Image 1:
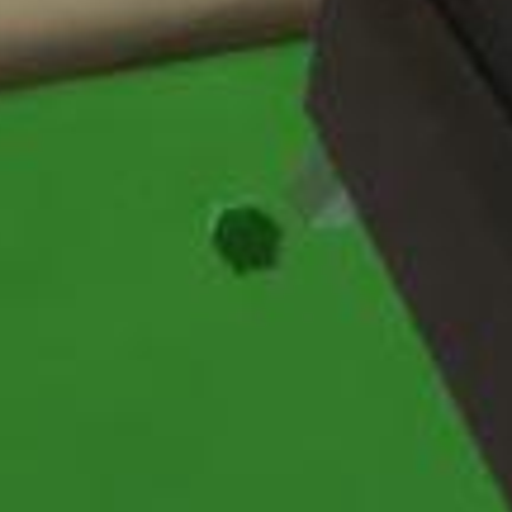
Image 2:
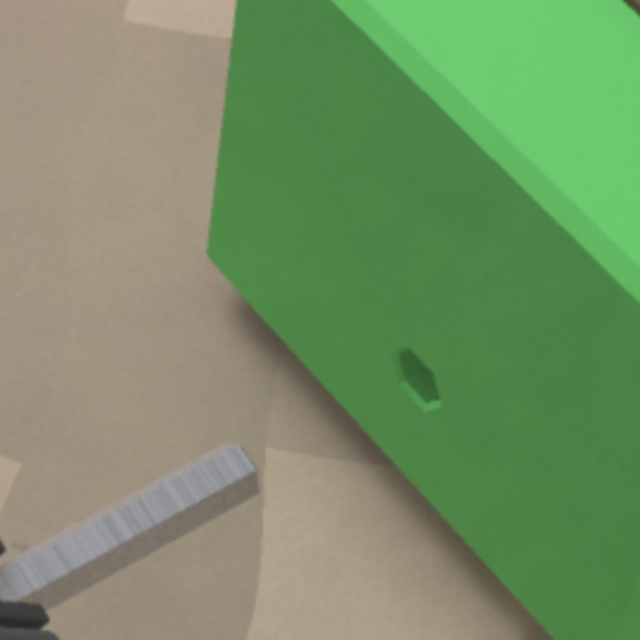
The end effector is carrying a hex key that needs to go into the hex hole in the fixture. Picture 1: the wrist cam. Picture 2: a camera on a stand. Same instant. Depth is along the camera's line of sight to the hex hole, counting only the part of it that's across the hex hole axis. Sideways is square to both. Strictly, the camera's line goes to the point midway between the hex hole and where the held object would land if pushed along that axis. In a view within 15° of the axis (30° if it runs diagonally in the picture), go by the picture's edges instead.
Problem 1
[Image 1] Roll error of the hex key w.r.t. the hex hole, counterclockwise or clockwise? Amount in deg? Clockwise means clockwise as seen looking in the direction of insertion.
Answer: Clockwise, 9 degrees
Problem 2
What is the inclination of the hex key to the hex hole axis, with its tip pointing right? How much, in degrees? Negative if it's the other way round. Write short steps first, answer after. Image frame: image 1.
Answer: Tip at [318, 196]
30 mm back along its center line: [437, 66]
If it were straight, that would be at [412, 57]
The difference has a component of 22.9 px right
At about 14.29 px/mm, that's 22.9 / 14.29 = 1.6 mm
Its tail end leans asin(1.6 / 30) = 3° that way, so its tip points left
So: -3
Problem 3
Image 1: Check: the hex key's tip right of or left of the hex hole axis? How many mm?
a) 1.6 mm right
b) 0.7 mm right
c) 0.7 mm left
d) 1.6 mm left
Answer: b
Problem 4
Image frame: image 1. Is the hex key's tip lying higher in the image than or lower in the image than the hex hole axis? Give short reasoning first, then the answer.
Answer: Tip at [318, 196], hex hole at [247, 236]
Gap along the axis ≈ 24.2 mm
Pushed straight in, it lands at [262, 280]
Its miss has a component of 44.2 px down in the image
Scale that way ≈ 10.25 px/mm
Offset = 44.2 / 10.25 = 4.3 mm
So: Lower
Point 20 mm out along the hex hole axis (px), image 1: [290, 165]
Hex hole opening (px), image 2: [415, 378]
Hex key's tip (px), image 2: [244, 466]
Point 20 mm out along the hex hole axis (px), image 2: [273, 469]
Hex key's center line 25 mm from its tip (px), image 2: [42, 577]
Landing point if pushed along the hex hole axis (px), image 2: [420, 356]
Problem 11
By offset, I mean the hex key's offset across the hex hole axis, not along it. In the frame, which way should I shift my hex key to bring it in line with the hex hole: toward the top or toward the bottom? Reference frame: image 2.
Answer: bottom
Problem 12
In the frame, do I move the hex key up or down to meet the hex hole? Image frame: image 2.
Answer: down
